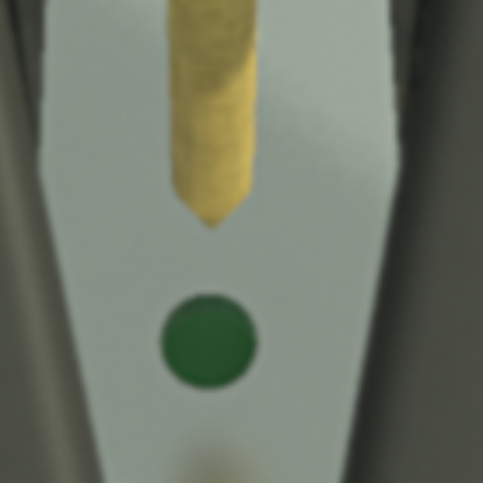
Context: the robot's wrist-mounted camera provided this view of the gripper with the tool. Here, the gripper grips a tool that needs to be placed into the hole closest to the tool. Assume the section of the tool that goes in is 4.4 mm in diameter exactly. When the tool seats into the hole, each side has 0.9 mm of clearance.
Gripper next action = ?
It's lined up and straight, so slide it straight in.

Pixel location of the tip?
(211, 223)

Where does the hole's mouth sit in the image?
(208, 341)

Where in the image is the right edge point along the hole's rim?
(258, 340)

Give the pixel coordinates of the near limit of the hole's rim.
(209, 390)

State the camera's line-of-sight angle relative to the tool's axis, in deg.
22°

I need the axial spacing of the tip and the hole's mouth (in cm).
2.0 cm

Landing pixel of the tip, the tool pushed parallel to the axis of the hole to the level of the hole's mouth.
(213, 348)
